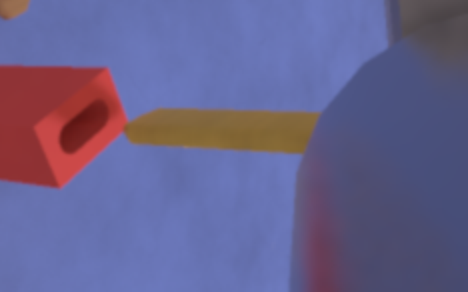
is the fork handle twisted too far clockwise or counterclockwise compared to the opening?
clockwise
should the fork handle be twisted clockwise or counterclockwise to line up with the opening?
counterclockwise
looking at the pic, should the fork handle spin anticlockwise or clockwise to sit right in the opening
anticlockwise
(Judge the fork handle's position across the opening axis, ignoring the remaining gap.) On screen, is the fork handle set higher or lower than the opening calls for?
higher
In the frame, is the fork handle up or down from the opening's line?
It's up from the line in the frame.
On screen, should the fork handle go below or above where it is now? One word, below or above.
below
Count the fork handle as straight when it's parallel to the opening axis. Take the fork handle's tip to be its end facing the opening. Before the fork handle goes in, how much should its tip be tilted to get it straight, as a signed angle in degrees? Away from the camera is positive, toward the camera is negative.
+2°
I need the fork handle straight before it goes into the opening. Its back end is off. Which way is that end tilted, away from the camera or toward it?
Away from the camera.
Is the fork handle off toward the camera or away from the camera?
away from the camera
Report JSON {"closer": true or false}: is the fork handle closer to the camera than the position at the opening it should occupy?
{"closer": false}
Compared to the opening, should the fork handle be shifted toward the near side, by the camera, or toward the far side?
Toward the near side, 8.9 mm.
